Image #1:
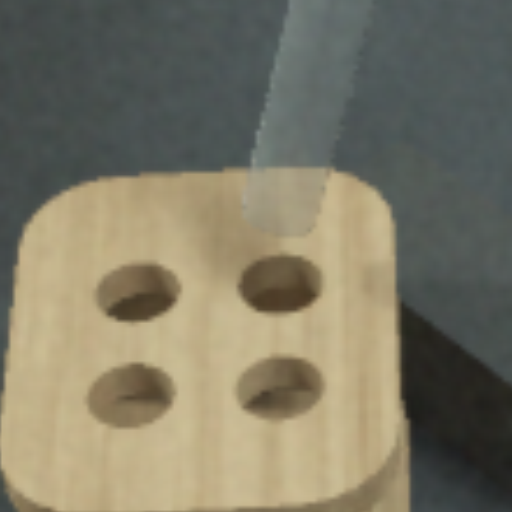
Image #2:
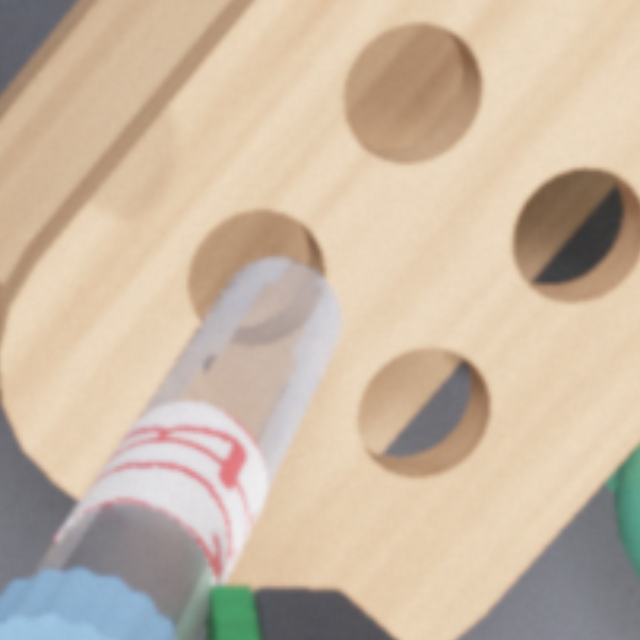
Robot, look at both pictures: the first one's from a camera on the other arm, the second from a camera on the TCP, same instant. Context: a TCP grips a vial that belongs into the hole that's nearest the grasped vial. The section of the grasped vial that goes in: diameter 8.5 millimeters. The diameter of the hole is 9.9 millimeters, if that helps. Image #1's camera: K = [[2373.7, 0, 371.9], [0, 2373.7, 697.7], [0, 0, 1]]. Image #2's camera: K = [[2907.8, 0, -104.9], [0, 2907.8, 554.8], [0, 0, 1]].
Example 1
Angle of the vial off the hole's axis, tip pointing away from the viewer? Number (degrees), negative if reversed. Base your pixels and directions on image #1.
-12

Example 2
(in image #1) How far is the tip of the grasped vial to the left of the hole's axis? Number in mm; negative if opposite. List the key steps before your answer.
Tip at (277, 219), hole at (281, 284)
Gap along the axis ≈ 9.2 mm
Pushed straight in, it lands at (284, 281)
Its miss has a component of 3.9 px to the right
Scale that way ≈ 8.79 px/mm
Offset = 3.9 / 8.79 = 0.4 mm
=> -0.4

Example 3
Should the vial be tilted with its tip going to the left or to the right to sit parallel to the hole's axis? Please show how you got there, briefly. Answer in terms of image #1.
Tip at (277, 219)
20 mm back along its center line: (319, 54)
If it were straight, that would be at (260, 73)
The difference has a component of 61.5 px to the right
At about 9.55 px/mm, that's 61.5 / 9.55 = 6.4 mm
Its rear end leans asin(6.4 / 20) = 19° that way, so its tip points to the left
=> right
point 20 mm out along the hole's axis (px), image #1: (264, 145)
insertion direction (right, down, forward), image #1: [0.06, 0.60, 0.80]
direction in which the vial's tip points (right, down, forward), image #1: [-0.25, 0.75, 0.62]
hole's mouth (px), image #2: (256, 278)
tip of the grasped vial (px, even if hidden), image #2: (280, 316)
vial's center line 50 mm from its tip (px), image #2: (143, 558)
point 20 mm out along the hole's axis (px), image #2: (330, 362)
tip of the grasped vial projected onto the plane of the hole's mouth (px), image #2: (248, 280)
